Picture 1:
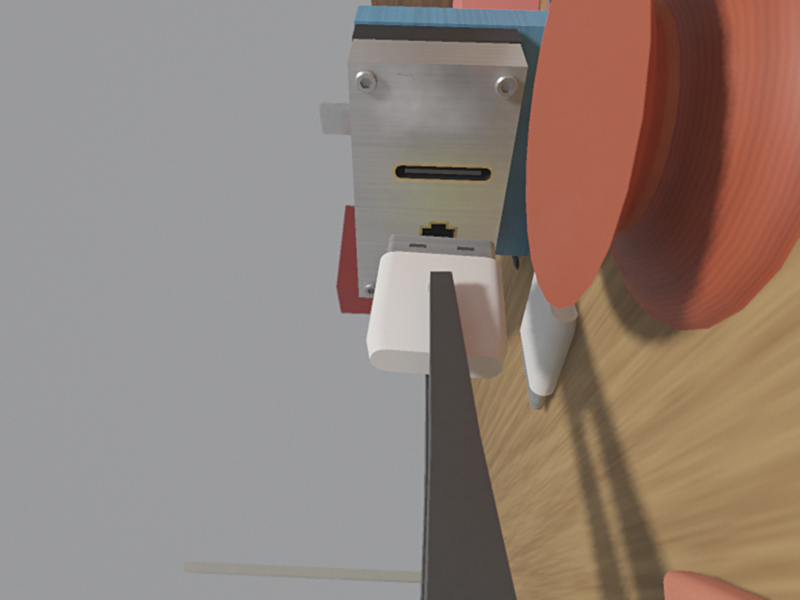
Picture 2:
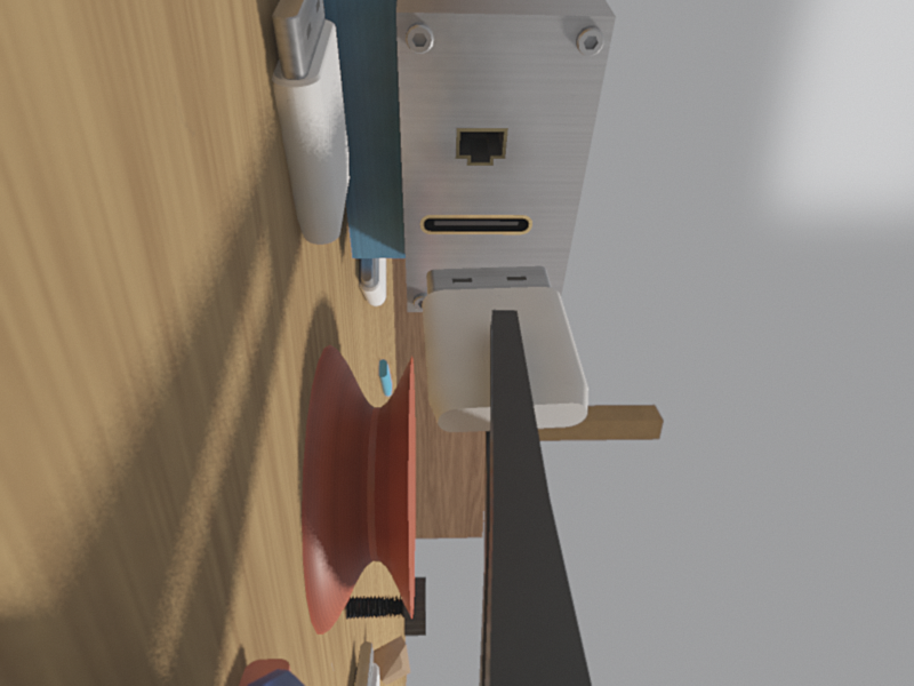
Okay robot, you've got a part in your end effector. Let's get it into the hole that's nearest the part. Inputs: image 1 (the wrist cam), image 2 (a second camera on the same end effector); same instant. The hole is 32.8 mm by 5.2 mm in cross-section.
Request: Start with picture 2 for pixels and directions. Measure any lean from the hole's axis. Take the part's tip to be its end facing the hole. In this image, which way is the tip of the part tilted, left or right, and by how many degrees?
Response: Left, 3 degrees

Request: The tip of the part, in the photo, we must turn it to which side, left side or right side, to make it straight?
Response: right

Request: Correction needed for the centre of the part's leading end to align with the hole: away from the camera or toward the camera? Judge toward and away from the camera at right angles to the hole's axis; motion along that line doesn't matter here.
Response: Away

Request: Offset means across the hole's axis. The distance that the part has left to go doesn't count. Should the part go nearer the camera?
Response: No
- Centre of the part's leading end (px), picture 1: (441, 243)
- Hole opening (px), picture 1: (443, 173)
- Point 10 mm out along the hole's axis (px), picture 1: (443, 189)
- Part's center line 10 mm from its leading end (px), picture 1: (440, 263)
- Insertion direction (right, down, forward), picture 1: [0.04, -0.70, 0.71]
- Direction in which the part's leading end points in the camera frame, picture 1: [0.09, -0.69, 0.72]
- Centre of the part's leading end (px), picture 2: (486, 274)
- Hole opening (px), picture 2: (476, 224)
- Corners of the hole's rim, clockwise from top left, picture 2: (423, 217), (529, 217), (527, 232), (424, 231)
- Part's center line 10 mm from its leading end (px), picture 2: (491, 298)
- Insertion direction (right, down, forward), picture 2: [-0.04, -0.71, 0.70]
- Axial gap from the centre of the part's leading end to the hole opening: 31.0 mm
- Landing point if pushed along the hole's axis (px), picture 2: (479, 209)
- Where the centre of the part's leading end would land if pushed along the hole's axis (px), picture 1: (439, 187)

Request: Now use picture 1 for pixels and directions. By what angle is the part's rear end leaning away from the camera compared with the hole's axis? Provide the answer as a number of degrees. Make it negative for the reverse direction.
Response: -1
